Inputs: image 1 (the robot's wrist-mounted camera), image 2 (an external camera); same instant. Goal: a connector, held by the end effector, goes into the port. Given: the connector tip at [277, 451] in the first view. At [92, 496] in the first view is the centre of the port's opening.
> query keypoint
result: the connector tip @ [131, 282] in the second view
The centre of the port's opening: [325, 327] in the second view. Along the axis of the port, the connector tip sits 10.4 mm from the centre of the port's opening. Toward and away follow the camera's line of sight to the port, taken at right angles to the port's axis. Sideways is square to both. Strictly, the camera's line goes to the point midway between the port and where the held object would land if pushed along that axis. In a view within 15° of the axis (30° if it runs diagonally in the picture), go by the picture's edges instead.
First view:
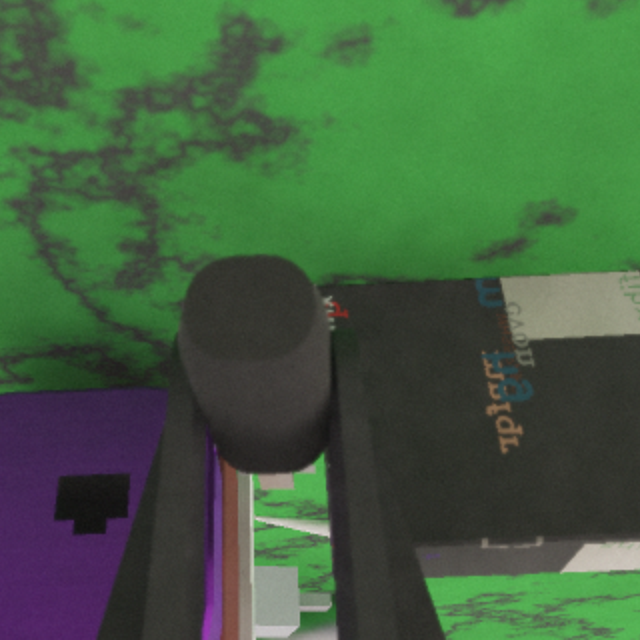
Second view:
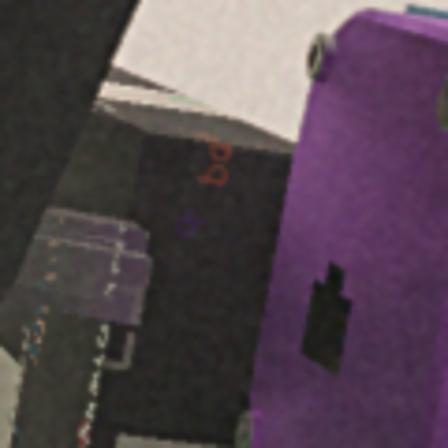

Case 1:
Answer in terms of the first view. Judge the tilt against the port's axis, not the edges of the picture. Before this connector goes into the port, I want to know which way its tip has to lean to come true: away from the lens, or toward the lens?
Toward the lens
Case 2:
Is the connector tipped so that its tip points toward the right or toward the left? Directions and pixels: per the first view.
Its tip points toward the right.
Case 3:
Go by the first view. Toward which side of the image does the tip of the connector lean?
Right
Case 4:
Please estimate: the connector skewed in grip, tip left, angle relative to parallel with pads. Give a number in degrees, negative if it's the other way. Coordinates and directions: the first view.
-3.4
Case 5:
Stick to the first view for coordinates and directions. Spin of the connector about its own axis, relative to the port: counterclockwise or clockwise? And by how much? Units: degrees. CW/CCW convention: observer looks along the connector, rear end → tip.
clockwise, 0.9°
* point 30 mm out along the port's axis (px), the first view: [51, 431]
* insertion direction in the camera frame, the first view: [0.04, 0.65, 0.76]
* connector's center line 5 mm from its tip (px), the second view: [83, 273]
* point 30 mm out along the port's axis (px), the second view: [2, 282]
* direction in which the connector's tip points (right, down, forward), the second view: [0.96, 0.16, 0.25]
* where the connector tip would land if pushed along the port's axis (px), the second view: [231, 296]
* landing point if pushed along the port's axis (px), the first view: [278, 473]
